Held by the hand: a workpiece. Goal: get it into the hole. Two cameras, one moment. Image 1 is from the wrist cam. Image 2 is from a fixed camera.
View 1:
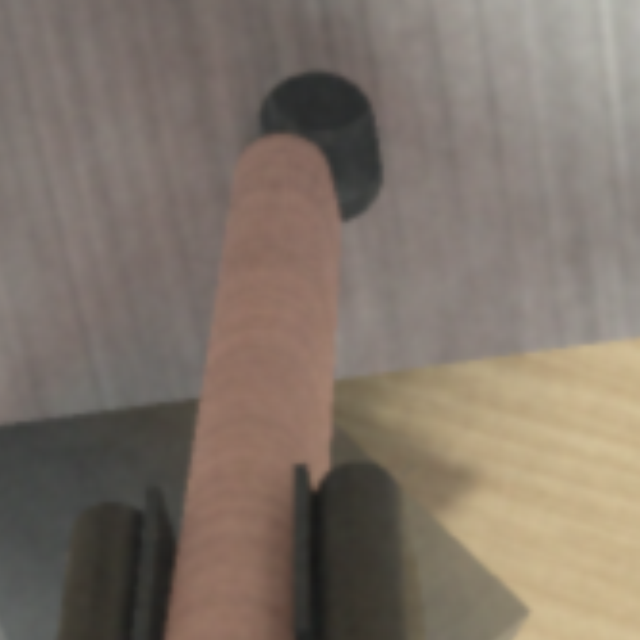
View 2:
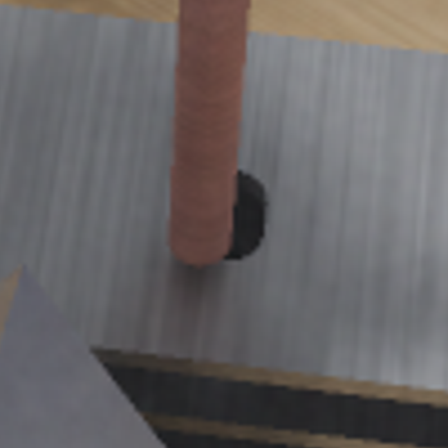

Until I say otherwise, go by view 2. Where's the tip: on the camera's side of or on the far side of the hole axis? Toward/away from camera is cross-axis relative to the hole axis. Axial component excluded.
Camera's side
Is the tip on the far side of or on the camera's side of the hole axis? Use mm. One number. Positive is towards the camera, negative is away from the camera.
+3.5
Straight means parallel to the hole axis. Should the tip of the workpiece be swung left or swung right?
It should be swung left.
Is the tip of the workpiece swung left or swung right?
It's swung right.
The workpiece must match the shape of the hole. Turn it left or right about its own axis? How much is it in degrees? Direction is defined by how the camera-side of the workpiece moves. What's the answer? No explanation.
2° left
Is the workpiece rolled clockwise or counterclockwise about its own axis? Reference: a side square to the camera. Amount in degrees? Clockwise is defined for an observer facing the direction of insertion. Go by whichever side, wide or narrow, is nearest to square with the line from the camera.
1° clockwise
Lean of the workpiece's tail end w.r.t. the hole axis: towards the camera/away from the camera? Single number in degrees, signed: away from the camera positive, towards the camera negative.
+2
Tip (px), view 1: [288, 201]
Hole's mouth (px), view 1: [320, 149]
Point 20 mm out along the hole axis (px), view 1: [323, 271]
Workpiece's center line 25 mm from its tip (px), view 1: [273, 356]
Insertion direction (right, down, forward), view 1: [0.02, -0.47, 0.88]
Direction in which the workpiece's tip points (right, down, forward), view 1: [0.07, -0.45, 0.89]
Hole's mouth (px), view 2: [228, 214]
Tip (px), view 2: [200, 226]
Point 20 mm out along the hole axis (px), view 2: [242, 118]
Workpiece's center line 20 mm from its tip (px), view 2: [206, 125]
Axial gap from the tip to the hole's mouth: 1.5 mm
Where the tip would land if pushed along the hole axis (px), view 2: [199, 233]
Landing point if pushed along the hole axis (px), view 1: [288, 192]
